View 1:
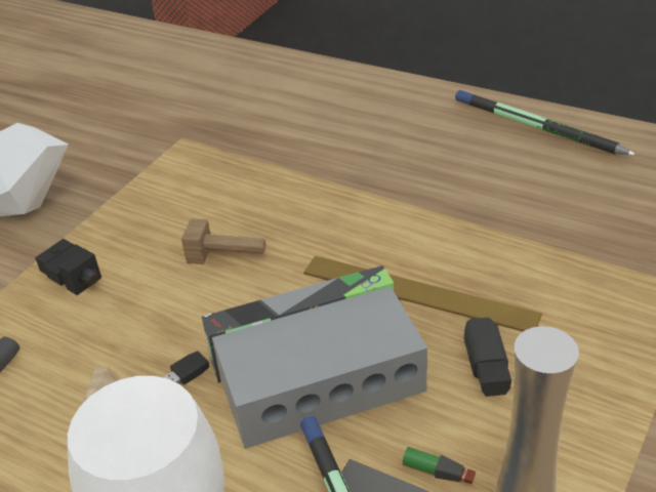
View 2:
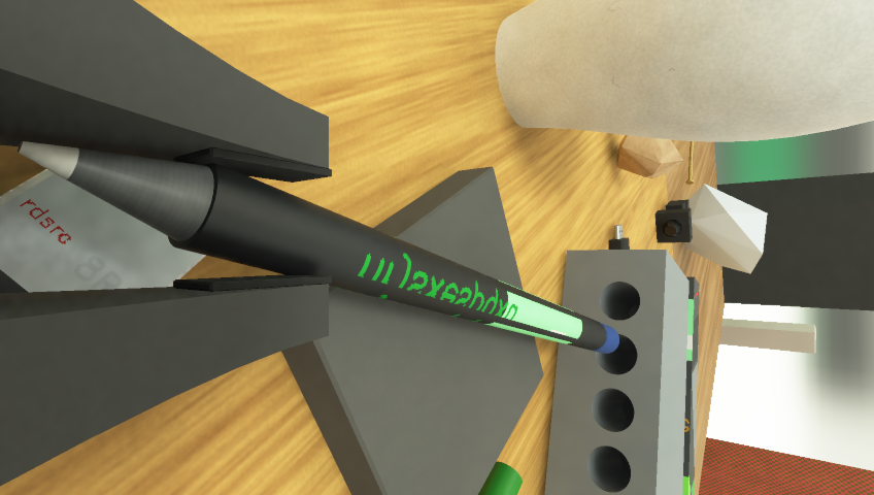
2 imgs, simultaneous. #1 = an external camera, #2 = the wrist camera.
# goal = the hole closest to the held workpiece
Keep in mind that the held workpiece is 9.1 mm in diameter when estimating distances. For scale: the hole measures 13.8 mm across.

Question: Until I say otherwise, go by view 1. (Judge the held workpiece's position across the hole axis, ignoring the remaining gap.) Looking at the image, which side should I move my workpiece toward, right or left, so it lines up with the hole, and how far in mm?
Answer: Right, 3.6 mm
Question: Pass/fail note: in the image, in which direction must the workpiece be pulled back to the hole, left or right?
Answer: Right
